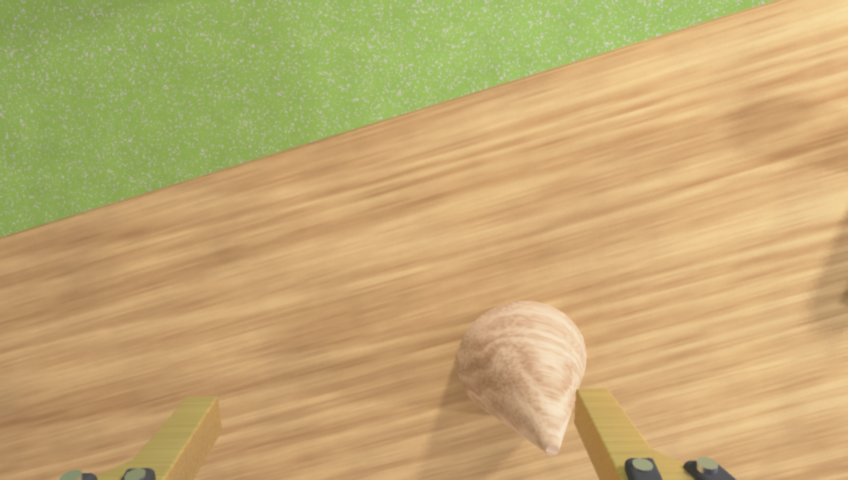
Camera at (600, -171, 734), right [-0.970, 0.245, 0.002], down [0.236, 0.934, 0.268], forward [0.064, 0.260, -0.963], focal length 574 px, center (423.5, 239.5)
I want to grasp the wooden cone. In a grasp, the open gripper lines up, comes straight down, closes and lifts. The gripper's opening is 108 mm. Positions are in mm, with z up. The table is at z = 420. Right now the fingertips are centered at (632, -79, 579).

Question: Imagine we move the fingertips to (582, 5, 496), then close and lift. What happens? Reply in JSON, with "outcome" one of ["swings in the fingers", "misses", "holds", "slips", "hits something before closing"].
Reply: {"outcome": "holds"}

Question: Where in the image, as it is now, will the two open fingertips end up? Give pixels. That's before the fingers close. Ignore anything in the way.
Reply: (438, 445) and (665, 440)

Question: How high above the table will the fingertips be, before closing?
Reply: 76 mm

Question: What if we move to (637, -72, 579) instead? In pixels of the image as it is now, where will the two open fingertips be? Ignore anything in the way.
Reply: (210, 438) and (561, 430)

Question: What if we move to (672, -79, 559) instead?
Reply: (127, 407) and (442, 400)
